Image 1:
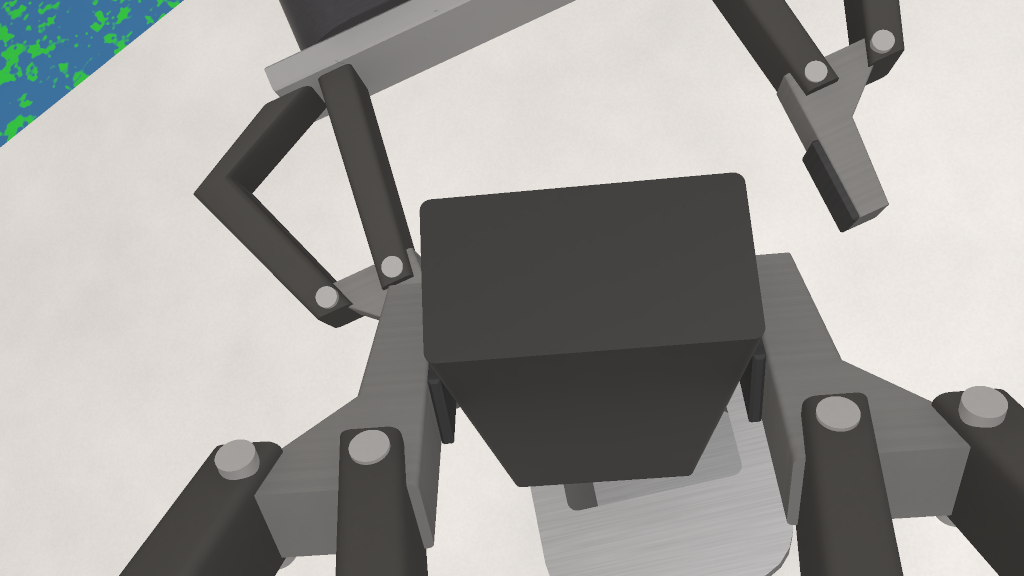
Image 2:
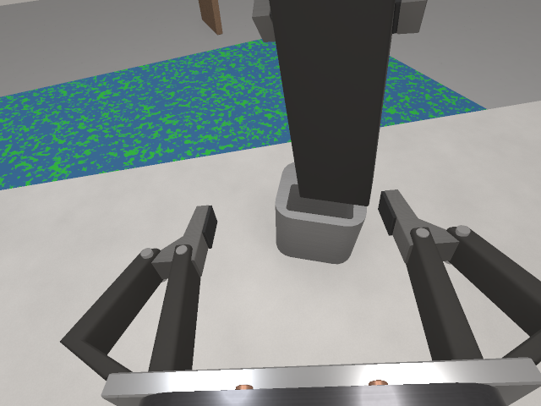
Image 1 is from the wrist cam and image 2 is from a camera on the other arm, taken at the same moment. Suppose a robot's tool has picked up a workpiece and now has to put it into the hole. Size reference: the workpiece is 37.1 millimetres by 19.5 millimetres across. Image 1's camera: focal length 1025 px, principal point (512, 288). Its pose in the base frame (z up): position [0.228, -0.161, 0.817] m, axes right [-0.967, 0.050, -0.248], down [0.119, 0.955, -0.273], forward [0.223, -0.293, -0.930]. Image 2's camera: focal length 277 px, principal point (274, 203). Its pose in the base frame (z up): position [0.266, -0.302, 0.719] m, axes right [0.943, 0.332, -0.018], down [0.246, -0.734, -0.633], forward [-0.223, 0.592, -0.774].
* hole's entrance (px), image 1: (644, 445)
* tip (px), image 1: (600, 434)
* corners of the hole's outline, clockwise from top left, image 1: (549, 418), (718, 377), (744, 473), (569, 512)
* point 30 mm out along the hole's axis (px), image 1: (624, 425)
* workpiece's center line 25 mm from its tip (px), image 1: (598, 411)
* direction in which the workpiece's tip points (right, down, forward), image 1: [0.10, 0.31, 0.95]
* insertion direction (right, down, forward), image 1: [0.25, 0.27, 0.93]
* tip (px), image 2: (336, 188)
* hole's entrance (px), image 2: (320, 200)
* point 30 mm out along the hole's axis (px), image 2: (326, 163)
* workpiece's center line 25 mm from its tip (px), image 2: (335, 153)
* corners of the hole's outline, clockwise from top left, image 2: (291, 183), (353, 191), (353, 219), (285, 209)
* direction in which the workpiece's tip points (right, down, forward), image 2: [0.17, 0.65, 0.74]
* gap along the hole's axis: 14.4 mm
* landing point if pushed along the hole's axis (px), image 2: (332, 204)
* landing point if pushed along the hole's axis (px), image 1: (610, 443)
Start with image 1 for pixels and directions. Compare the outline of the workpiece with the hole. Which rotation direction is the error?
Clockwise
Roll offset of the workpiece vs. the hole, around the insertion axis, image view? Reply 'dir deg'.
cw 8
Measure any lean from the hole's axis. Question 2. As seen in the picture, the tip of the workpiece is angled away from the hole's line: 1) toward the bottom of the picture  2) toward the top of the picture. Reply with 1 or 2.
1
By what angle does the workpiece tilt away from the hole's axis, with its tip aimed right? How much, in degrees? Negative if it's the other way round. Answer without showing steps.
-9
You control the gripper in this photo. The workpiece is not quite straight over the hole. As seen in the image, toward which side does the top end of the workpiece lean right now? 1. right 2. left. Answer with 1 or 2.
1
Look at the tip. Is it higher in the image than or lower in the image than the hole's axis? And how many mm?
0.5 mm higher
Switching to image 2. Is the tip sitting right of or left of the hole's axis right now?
right
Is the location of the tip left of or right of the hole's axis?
right
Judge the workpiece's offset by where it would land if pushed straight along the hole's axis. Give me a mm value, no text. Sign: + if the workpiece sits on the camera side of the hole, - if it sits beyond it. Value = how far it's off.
1.4
